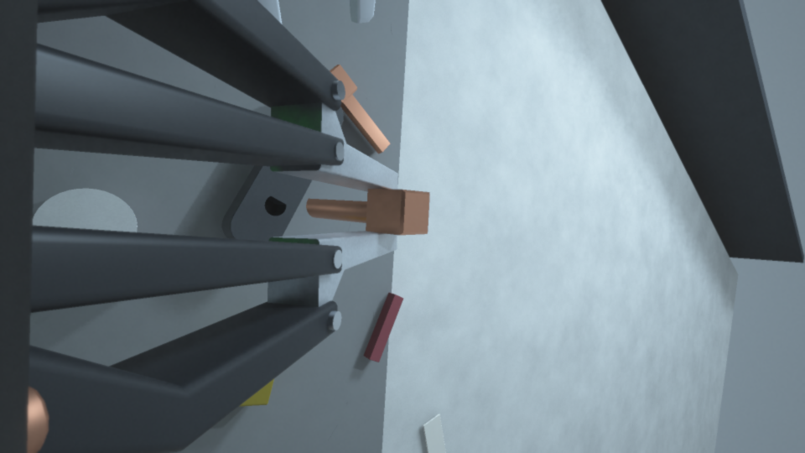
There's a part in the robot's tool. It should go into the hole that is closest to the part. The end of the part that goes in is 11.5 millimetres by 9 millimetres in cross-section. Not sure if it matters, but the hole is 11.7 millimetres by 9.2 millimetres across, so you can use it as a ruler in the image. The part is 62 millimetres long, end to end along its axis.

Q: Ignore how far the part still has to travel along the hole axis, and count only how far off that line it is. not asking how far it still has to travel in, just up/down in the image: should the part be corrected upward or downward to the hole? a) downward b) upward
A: b

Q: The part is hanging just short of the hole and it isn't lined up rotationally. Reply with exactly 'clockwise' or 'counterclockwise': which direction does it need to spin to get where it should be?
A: clockwise

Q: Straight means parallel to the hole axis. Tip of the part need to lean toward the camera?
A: No

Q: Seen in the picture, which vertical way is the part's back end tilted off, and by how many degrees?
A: Down, 4°

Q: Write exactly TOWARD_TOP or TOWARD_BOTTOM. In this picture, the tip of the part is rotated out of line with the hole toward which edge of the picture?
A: TOWARD_TOP

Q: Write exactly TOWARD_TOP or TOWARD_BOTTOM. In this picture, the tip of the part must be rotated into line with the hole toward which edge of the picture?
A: TOWARD_BOTTOM

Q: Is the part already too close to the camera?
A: No

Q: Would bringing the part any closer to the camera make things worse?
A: No
